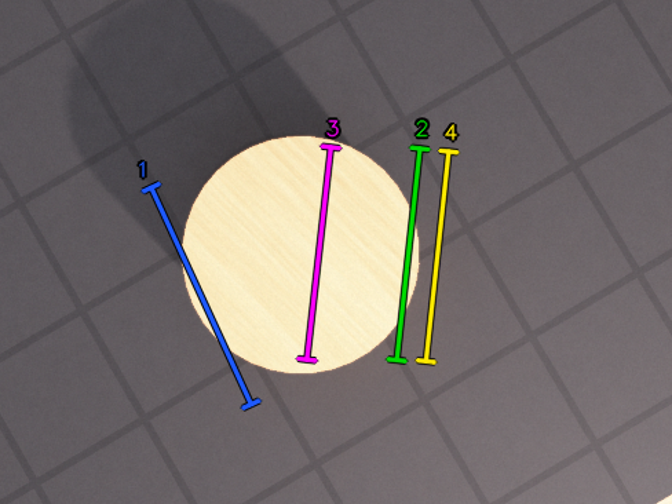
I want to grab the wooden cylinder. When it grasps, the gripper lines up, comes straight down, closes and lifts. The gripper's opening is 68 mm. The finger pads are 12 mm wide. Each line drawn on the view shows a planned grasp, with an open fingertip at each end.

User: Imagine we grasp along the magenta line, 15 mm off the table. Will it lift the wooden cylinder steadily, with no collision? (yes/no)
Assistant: no
